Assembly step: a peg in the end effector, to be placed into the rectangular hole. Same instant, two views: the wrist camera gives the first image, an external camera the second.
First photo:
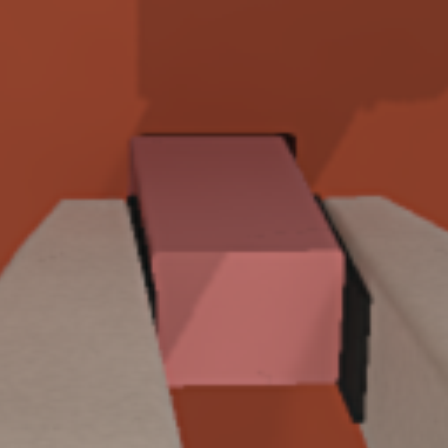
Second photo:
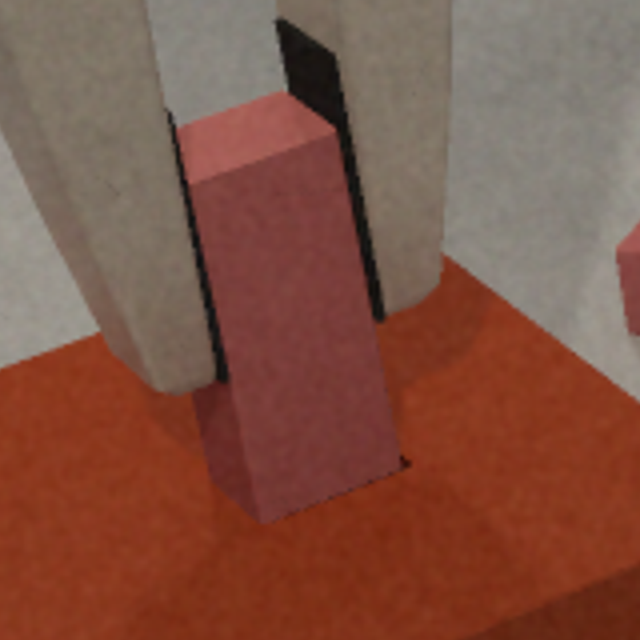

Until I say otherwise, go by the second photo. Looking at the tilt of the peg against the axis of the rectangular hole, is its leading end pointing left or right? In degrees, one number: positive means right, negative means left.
0

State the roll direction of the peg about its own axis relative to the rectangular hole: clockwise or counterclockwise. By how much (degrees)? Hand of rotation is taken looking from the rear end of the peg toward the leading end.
0°

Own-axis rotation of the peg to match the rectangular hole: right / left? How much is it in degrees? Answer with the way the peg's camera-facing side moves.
0°

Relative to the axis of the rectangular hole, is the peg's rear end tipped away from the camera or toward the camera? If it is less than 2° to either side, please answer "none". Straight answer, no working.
none
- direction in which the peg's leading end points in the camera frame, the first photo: [-0.02, -0.27, 0.96]
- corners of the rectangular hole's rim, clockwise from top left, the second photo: (215, 475), (359, 419), (414, 465), (269, 523)
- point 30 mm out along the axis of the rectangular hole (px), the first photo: (249, 287)

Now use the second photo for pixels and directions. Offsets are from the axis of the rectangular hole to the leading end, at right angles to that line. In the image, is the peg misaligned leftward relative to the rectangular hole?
Yes

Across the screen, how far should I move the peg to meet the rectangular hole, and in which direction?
0.9 mm to the right
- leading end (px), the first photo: (205, 192)
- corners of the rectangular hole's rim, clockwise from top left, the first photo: (138, 133), (296, 133), (291, 246), (135, 246)
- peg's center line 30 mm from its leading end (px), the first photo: (237, 289)
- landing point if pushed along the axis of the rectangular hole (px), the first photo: (205, 192)
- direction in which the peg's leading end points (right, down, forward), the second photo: [0.09, 0.80, 0.59]
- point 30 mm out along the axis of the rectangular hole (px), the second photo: (259, 203)
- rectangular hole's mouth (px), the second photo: (315, 470)
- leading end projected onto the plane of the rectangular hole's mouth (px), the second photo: (306, 474)
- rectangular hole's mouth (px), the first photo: (215, 190)
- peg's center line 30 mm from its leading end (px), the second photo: (250, 206)
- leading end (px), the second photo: (306, 473)
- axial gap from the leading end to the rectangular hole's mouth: 0.2 mm
